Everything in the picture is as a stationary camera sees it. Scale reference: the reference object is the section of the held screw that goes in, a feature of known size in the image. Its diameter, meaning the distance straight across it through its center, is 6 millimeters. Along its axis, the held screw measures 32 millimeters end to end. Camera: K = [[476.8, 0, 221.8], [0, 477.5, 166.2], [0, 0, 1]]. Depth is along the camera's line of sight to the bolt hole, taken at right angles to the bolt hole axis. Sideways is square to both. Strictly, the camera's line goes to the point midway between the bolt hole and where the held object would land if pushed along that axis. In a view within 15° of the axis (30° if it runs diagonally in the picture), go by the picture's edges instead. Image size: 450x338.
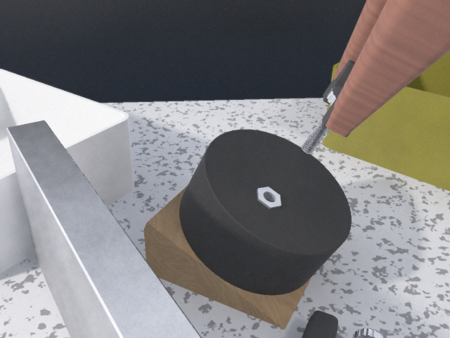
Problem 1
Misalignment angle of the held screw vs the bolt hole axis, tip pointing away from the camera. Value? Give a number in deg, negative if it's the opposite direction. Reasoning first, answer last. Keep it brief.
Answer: If it were straight, the held screw would be seen about 59° from end-on
It's seen about 57° from end-on
Its rear end leans 59 - 57 = 2° closer to the camera, so its tip points farther from the camera
Answer: 2
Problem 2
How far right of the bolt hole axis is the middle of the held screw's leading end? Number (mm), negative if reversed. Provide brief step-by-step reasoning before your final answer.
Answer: Tip at [306, 149], bolt hole at [269, 196]
Gap along the axis ≈ 34.7 mm
Pushed straight in, it lands at [272, 198]
Its miss has a component of 3.1 px right
Scale that way ≈ 2.0 px/mm
Offset = 3.1 / 2.0 = 1.6 mm
Answer: 1.6
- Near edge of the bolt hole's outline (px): [267, 200]
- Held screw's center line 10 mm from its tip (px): [318, 134]
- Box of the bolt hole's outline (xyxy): [263, 191, 275, 202]
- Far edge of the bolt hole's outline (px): [272, 193]
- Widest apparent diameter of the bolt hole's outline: 14 px
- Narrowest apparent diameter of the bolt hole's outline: 9 px
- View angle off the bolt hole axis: 51 degrees
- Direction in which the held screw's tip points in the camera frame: [-0.41, 0.65, 0.64]
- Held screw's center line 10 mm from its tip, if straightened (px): [318, 133]
